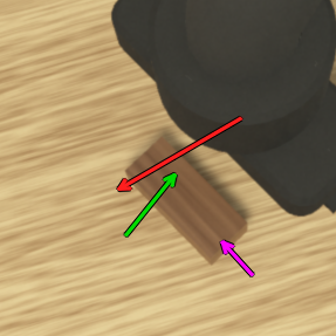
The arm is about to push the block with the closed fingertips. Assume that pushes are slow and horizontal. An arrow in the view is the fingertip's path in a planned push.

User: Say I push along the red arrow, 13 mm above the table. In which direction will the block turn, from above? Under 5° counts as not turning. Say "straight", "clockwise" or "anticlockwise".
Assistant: anticlockwise
